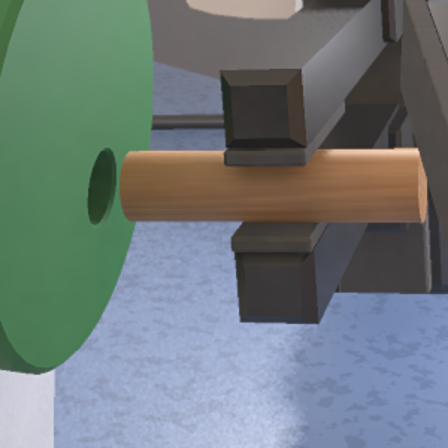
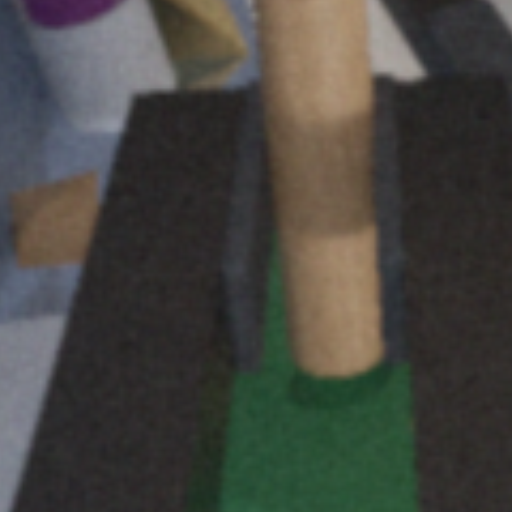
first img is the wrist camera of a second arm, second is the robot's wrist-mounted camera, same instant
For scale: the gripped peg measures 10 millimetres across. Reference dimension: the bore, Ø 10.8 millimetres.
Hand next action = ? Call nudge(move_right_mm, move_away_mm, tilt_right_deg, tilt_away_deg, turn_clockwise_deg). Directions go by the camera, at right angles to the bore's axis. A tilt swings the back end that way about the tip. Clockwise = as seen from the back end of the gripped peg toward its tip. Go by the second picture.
nudge(-0.5, 0.7, -7, 1, 0)
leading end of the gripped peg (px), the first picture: (131,186)
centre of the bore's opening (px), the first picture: (102,188)
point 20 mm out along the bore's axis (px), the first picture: (237,204)
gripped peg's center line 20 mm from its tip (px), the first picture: (267,185)
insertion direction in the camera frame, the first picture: [-0.97, -0.09, 0.20]
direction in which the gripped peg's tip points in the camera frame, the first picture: [-0.97, 0.02, 0.23]
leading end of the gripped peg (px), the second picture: (338,343)
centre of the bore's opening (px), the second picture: (339,370)
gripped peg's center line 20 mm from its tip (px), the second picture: (324,180)
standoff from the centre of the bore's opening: 0.42 cm
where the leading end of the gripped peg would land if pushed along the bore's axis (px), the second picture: (345,373)
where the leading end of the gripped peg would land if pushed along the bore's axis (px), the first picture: (104,182)
